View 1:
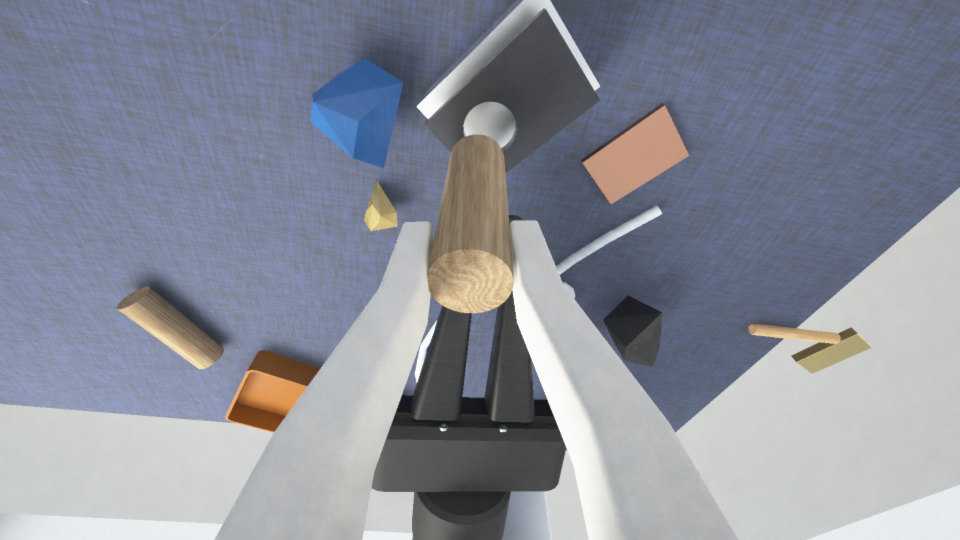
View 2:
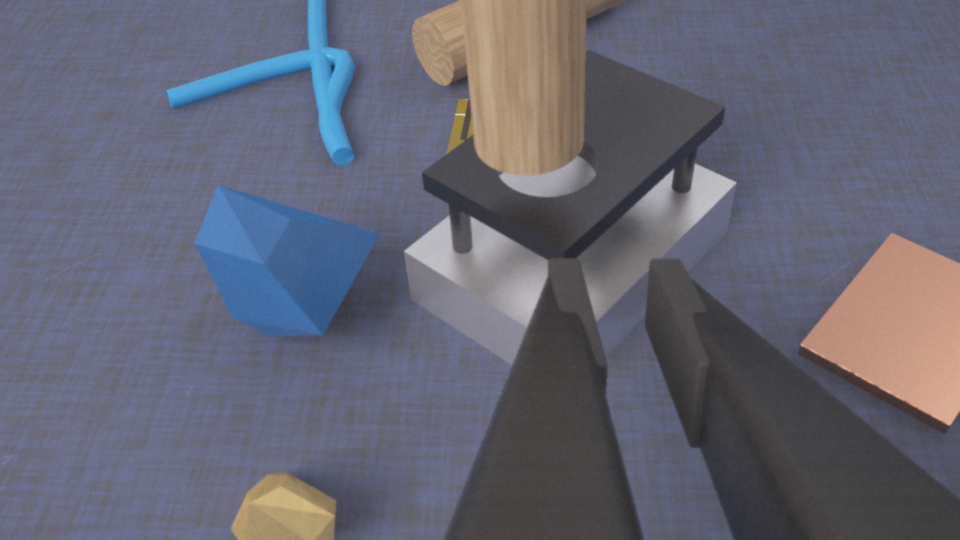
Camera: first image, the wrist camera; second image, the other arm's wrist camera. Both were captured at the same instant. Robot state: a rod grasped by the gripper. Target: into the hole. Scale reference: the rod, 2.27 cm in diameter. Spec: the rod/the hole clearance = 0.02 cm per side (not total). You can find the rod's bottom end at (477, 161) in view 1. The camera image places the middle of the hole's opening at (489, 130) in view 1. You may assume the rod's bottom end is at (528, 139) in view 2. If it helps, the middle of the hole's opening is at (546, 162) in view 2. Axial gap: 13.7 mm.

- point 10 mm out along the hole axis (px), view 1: (490, 138)
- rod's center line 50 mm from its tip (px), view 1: (473, 228)
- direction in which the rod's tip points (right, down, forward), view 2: [0.07, 0.69, 0.73]
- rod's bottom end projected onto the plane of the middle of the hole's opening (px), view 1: (477, 148)
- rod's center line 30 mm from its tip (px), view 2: (523, 10)
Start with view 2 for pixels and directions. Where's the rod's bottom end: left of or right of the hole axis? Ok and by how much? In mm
left, 3.9 mm
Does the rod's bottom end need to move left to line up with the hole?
no
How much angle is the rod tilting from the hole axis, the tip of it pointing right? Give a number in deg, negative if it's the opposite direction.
1
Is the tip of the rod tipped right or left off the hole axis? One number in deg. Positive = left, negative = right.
-1
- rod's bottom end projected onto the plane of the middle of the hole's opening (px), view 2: (529, 189)
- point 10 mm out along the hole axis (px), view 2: (547, 126)
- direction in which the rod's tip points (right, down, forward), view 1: [0.02, -0.65, 0.76]
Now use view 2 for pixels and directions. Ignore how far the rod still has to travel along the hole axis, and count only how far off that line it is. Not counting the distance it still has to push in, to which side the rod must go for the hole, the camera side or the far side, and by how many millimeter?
To the far side, 9.1 mm.
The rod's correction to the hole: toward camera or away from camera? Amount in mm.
Away from camera, 9.1 mm.
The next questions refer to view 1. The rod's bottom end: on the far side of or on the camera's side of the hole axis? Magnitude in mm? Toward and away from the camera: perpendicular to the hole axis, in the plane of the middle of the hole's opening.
far side, 8.0 mm
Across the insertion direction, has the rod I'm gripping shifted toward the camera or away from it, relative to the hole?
It has shifted away from the camera.
